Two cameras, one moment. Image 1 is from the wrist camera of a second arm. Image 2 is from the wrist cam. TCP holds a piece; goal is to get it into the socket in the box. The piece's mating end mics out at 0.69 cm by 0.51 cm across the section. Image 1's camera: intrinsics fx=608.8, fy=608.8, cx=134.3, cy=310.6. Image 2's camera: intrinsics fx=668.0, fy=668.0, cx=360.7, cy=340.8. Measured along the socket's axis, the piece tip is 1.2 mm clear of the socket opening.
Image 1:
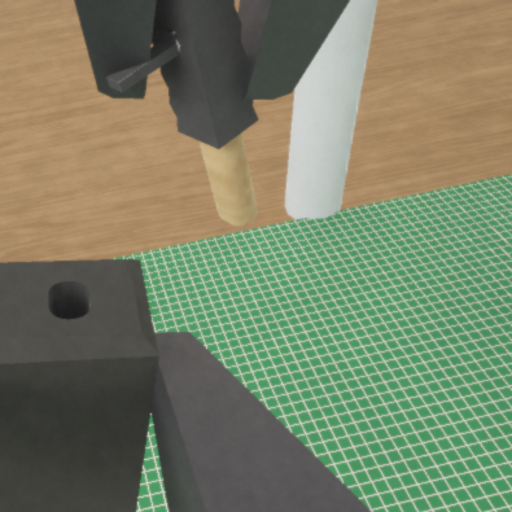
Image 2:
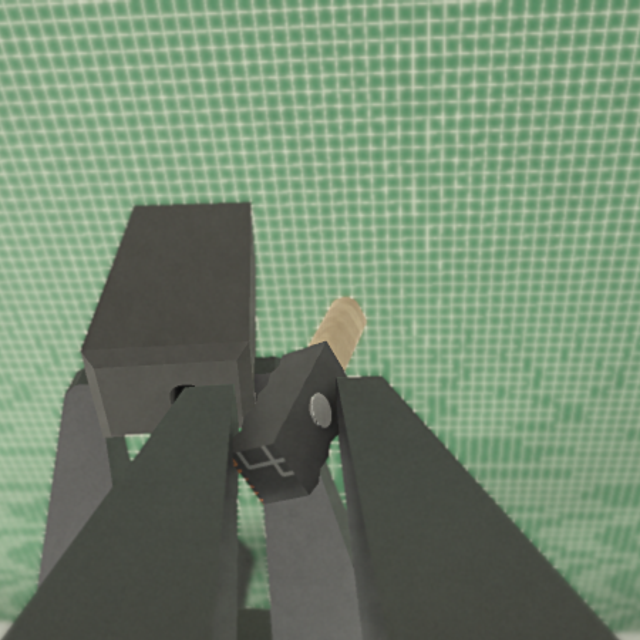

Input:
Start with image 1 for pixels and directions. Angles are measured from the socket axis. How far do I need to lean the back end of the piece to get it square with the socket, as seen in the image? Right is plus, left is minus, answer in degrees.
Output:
21.0°

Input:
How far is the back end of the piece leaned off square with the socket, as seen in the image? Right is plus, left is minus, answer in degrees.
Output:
-21.0°

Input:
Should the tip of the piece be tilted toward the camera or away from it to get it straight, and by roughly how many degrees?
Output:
Toward the camera, 4.8°

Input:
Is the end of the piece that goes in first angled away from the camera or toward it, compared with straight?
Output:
away

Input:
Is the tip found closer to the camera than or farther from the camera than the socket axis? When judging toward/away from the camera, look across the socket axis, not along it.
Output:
farther

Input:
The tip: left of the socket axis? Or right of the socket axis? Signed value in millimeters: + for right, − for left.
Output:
24.1

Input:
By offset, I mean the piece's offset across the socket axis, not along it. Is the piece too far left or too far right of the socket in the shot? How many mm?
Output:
Right, 24.1 mm

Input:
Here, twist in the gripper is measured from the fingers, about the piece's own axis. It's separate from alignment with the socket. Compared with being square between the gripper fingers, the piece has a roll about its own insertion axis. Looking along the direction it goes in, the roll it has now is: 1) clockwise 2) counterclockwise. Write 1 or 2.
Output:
2

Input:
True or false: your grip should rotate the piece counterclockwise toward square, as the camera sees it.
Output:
False

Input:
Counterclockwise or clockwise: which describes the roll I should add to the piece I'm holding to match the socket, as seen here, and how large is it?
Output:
Clockwise, 29.3°.
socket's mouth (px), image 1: (69, 299)
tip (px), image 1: (238, 214)
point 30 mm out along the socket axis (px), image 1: (67, 98)
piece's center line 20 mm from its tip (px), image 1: (213, 108)
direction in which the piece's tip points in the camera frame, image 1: [0.30, 0.65, 0.70]
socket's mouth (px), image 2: (187, 401)
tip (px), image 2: (349, 313)
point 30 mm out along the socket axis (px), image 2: (169, 535)
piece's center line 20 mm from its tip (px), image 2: (313, 384)
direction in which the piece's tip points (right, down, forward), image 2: [0.25, -0.55, 0.80]
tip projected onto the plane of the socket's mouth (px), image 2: (348, 309)
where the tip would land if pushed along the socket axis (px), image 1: (236, 220)

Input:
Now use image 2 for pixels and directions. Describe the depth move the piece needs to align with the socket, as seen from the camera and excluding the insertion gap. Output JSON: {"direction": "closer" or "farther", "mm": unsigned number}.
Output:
{"direction": "farther", "mm": 19.1}

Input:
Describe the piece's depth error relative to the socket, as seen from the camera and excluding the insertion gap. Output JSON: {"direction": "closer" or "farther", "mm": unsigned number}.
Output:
{"direction": "closer", "mm": 19.1}

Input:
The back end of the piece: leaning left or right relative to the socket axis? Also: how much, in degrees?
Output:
21.5 degrees left

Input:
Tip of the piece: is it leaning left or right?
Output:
Right.
